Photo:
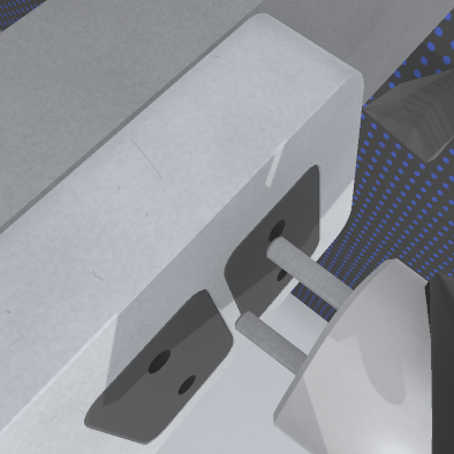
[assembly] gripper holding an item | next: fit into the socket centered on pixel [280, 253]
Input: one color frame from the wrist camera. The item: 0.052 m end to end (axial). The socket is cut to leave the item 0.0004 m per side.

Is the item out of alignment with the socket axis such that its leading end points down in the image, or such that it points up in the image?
Up

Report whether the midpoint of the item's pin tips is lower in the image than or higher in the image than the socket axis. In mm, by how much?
7.8 mm lower

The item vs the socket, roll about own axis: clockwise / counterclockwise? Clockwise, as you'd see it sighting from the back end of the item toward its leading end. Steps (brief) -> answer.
Across its leading end, its midline runs from (237, 325) to (276, 236)
Matched to the socket, that would run from (259, 304) to (250, 258)
So it's rolled about 34° clockwise
Answer: Clockwise

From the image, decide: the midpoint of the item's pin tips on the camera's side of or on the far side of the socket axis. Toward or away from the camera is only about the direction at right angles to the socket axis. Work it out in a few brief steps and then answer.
Leading end at (255, 284), socket at (280, 253)
Gap along the axis ≈ 4.5 mm
Pushed straight in, it lands at (236, 270)
Its miss has a component of 26.0 px towards the camera
Scale that way ≈ 1.84 px/mm
Offset = 26.0 / 1.84 = 14.1 mm
Answer: Camera's side

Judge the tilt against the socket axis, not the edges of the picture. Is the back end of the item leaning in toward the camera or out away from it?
away

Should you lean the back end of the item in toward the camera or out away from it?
toward
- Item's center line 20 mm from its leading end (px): (342, 350)
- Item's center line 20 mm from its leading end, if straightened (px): (344, 346)
